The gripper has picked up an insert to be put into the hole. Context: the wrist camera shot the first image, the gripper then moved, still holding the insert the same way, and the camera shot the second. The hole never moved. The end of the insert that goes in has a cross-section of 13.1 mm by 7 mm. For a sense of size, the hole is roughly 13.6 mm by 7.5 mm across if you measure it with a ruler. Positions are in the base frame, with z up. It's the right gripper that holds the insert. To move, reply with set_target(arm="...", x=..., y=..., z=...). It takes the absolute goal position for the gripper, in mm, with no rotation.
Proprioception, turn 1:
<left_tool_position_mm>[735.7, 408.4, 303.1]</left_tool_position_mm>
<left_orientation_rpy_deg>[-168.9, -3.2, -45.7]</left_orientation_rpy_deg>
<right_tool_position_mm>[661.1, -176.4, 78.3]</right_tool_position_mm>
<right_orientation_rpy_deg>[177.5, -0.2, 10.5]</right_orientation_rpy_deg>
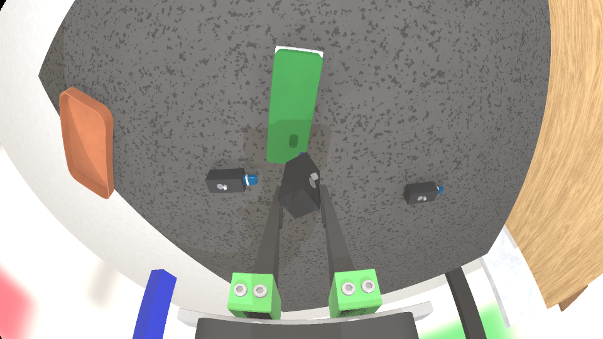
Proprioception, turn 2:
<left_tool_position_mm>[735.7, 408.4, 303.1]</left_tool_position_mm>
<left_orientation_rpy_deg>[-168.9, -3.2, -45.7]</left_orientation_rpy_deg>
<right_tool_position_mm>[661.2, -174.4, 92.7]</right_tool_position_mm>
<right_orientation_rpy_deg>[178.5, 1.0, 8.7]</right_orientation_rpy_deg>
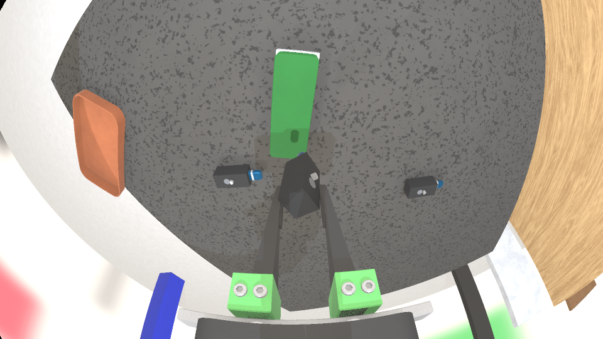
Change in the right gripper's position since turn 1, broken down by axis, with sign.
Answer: [0.1, 2.0, 14.4]
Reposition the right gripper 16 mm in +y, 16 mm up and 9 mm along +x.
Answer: set_target(arm="right", x=670.2, y=-158.4, z=108.7)
